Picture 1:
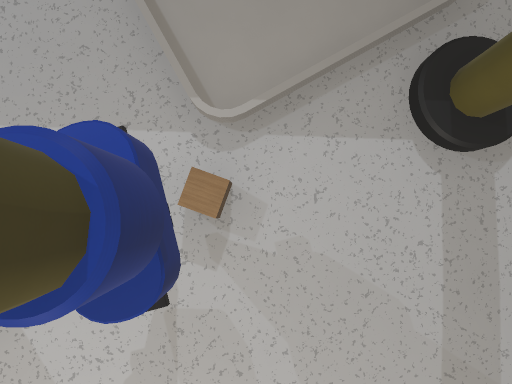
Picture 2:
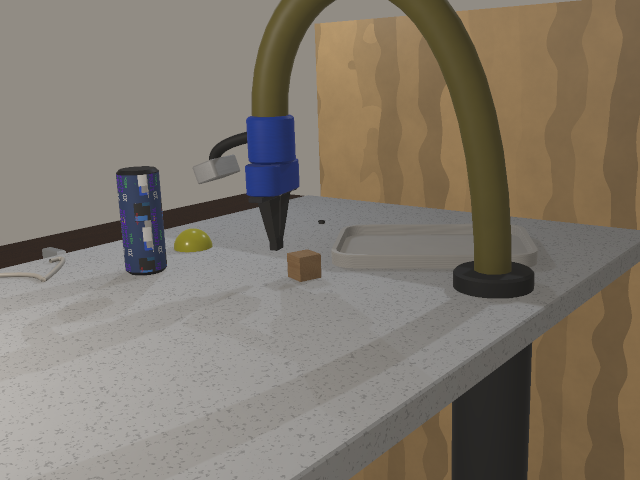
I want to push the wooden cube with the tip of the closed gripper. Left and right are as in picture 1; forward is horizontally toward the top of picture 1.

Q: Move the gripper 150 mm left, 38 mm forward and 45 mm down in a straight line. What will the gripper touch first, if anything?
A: The table
